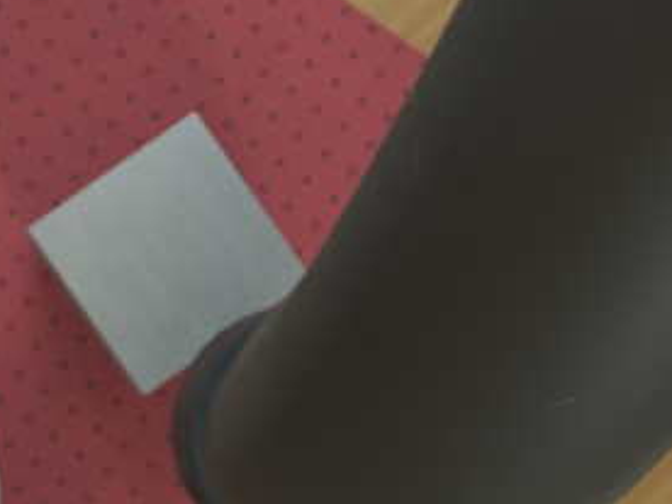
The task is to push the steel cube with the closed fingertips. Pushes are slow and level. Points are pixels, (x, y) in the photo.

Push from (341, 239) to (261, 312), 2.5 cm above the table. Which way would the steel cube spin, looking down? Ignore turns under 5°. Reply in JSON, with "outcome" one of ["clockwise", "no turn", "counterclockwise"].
{"outcome": "clockwise"}
